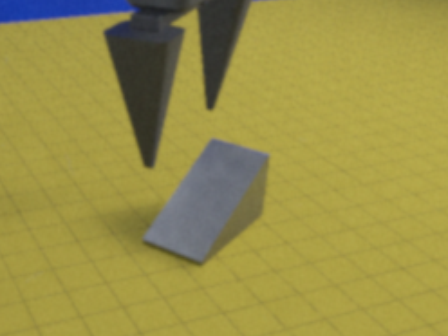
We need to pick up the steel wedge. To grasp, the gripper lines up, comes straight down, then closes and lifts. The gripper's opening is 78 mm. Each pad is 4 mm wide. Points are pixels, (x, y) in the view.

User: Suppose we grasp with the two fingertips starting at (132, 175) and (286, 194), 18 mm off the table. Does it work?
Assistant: Yes
